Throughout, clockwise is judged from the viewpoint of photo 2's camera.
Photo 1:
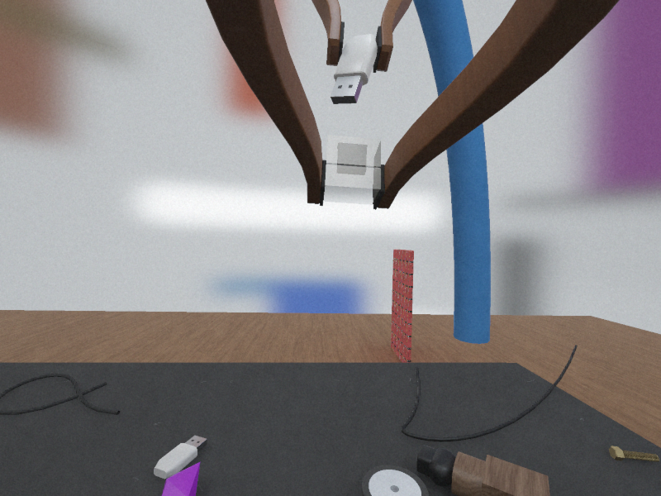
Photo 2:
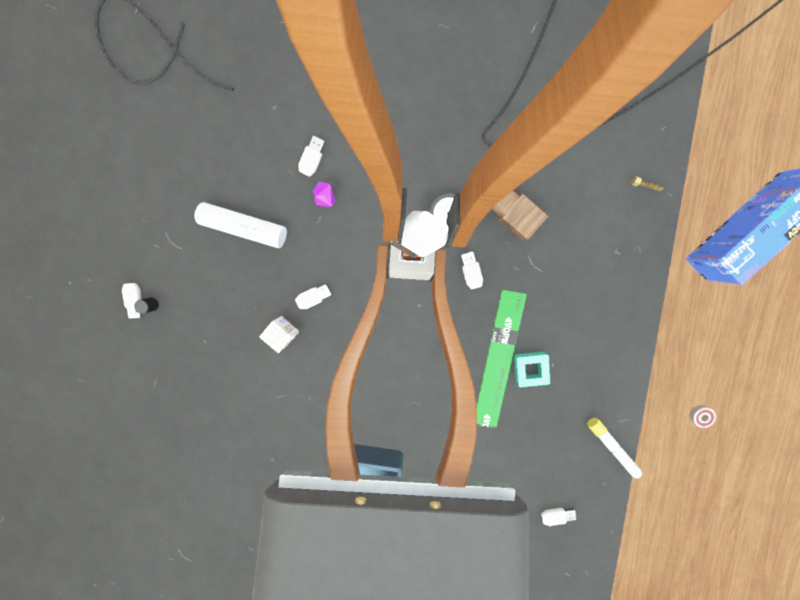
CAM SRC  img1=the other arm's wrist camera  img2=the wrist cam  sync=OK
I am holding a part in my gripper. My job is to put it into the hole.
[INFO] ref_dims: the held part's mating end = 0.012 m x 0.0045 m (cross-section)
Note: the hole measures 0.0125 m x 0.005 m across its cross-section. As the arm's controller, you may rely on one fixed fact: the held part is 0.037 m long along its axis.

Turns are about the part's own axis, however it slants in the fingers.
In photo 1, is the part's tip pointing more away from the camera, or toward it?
Toward

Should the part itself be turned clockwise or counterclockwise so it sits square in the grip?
Counterclockwise

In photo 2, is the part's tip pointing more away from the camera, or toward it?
Away
